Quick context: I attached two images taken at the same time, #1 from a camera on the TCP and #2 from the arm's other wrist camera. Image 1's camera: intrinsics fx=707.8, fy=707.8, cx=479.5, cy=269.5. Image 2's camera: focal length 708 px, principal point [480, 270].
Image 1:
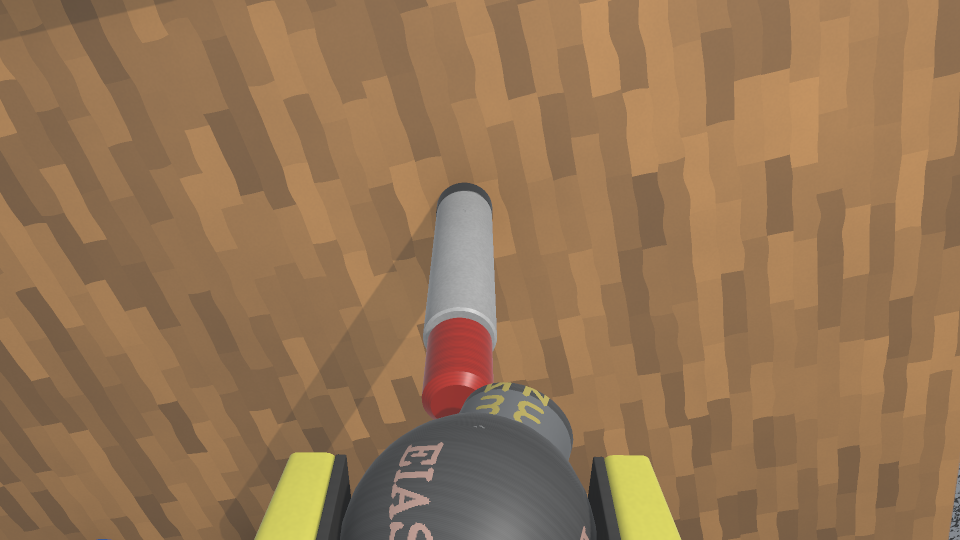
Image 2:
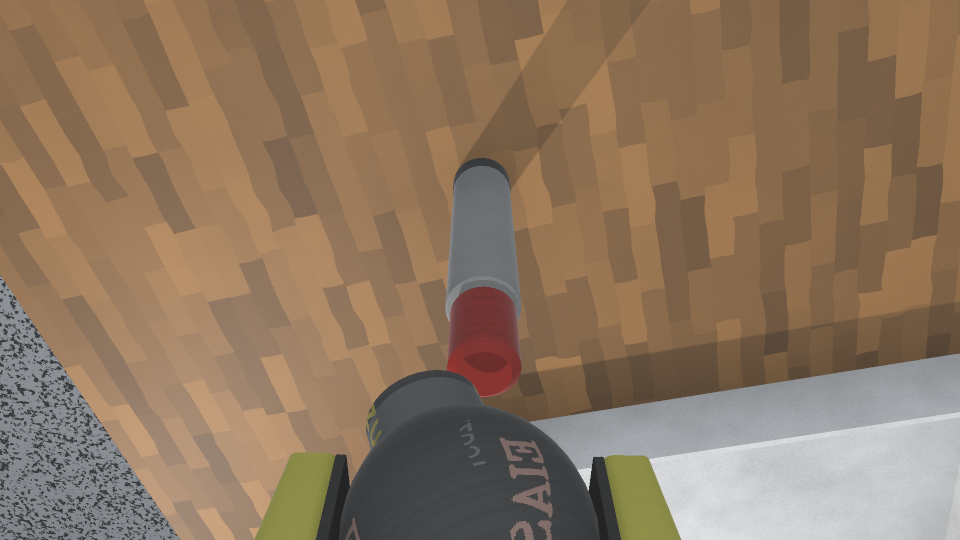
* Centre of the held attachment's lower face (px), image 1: [516, 428]
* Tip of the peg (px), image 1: [457, 406]
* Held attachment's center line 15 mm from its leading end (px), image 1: [494, 483]
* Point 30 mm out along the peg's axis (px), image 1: [453, 522]
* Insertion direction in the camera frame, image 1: [0.00, -0.51, 0.86]
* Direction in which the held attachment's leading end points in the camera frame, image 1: [0.30, -0.46, 0.83]
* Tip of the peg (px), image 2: [484, 374]
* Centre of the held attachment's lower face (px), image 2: [424, 415]
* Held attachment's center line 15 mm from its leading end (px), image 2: [445, 472]
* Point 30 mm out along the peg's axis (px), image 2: [485, 488]
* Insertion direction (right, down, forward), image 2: [0.00, -0.51, 0.86]
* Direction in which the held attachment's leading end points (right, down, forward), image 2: [-0.31, -0.51, 0.80]
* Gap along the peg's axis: 9.6 mm
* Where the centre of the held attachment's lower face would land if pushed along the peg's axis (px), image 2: [427, 384]
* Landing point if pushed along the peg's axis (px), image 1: [513, 396]
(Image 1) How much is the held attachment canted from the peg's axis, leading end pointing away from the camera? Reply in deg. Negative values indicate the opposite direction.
2
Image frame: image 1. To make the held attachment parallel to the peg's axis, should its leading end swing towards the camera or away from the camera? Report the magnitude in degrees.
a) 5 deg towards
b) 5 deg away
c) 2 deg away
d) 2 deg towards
d
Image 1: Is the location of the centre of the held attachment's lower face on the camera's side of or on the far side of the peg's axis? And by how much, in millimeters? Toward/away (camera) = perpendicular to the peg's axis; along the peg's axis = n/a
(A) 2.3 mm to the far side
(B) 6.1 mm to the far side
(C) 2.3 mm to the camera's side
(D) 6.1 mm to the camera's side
C
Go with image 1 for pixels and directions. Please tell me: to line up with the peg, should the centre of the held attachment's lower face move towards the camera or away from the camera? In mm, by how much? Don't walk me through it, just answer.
2.3 mm away
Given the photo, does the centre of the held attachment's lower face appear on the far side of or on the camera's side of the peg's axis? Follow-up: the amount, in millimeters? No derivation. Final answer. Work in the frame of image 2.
3.1 mm to the far side
